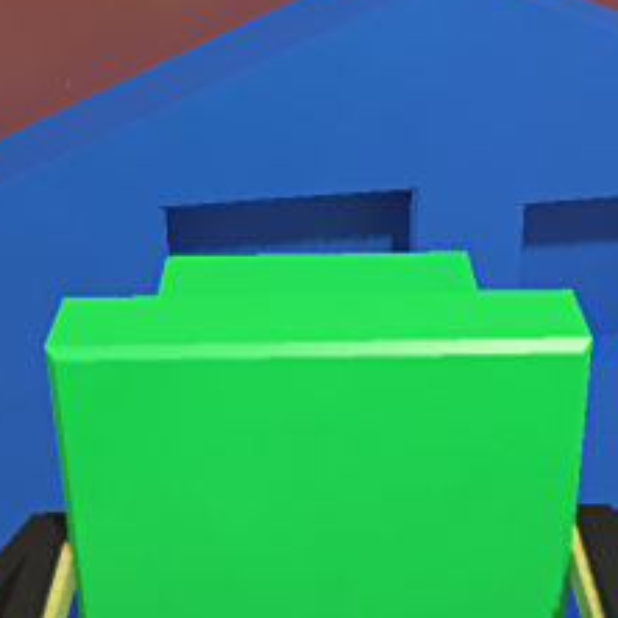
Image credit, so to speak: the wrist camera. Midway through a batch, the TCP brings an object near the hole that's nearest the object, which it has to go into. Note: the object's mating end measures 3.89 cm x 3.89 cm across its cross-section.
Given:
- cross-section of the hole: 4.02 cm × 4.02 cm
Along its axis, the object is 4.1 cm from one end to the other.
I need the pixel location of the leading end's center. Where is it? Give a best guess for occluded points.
(318, 380)
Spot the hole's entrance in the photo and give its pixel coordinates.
(293, 311)
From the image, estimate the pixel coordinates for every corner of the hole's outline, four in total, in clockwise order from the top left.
(165, 211), (412, 193), (407, 400), (181, 421)
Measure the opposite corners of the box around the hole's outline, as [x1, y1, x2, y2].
[165, 193, 412, 421]
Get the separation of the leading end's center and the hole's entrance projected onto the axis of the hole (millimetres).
39.4
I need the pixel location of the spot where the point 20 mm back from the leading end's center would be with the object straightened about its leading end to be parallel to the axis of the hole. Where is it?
(342, 465)
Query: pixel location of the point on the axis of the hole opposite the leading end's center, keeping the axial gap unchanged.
(329, 445)
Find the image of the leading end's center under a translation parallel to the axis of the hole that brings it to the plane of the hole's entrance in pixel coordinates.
(283, 253)
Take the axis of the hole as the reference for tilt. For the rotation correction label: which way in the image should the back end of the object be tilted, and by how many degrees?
Right, 7°
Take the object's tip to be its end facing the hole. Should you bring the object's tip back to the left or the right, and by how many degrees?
The left, 7°
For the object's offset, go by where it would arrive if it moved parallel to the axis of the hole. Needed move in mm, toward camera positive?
-11.2 mm
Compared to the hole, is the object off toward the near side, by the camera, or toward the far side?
Toward the near side, 11.2 mm.
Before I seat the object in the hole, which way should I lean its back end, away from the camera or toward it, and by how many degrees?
Away from the camera, by 4 degrees.
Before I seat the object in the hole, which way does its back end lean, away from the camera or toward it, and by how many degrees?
Toward the camera, by 4 degrees.
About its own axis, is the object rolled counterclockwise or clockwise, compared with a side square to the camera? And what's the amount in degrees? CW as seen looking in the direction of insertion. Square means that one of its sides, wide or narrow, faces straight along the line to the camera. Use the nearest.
0°
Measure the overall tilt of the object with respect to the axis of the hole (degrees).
8
